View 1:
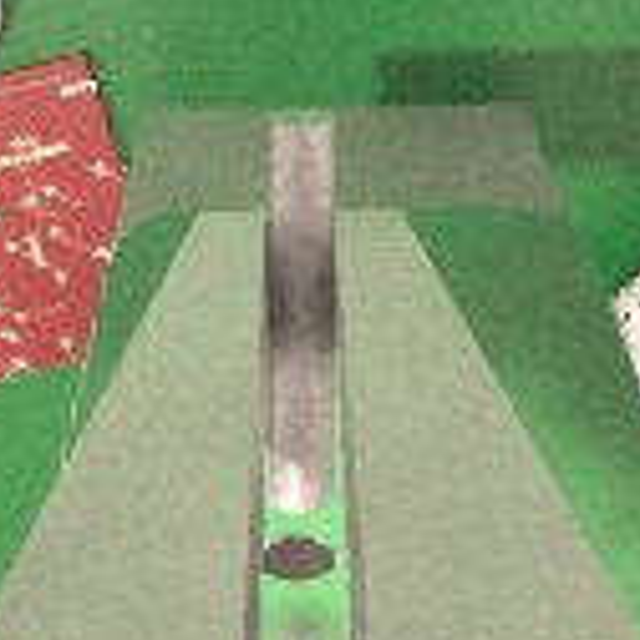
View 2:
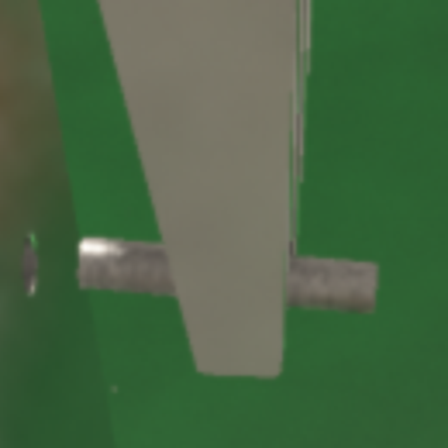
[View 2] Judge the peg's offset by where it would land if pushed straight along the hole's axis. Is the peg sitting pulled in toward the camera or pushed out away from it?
Pulled in toward the camera, 0.7 mm.
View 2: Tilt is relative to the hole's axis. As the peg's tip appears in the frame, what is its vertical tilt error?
Tip tilted up
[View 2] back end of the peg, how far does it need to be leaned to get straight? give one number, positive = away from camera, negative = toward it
-3°
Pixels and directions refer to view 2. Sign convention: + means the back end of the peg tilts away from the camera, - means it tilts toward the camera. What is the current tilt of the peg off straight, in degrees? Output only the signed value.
+3
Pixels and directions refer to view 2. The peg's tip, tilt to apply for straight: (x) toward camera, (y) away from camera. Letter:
y
